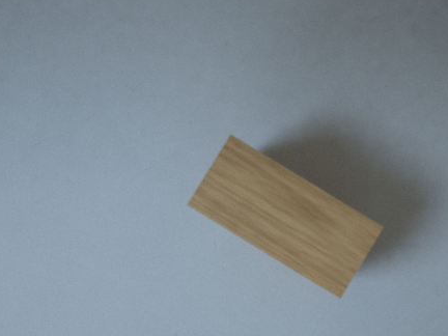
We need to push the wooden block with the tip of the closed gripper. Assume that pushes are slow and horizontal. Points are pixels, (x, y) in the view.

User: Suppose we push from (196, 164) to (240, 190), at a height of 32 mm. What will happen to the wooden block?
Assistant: It slides along with almost no turn.

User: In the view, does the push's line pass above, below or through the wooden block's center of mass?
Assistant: Through it

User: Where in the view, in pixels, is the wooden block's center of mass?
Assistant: (285, 218)

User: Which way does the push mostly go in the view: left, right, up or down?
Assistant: right
